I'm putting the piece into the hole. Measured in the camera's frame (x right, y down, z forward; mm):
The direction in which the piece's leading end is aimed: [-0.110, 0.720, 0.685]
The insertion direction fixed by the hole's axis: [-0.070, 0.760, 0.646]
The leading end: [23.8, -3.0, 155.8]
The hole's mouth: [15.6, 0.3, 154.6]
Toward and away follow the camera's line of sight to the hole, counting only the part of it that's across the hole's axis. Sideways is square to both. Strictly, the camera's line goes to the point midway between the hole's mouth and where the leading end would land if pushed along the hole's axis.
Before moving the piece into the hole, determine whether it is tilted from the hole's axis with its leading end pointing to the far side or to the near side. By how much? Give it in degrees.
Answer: far side, 3 degrees
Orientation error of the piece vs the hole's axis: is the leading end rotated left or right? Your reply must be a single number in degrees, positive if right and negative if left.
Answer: -3
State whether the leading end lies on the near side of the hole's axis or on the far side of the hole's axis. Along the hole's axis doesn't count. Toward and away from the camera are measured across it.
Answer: far side
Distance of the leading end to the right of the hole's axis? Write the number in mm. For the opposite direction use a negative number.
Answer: 7
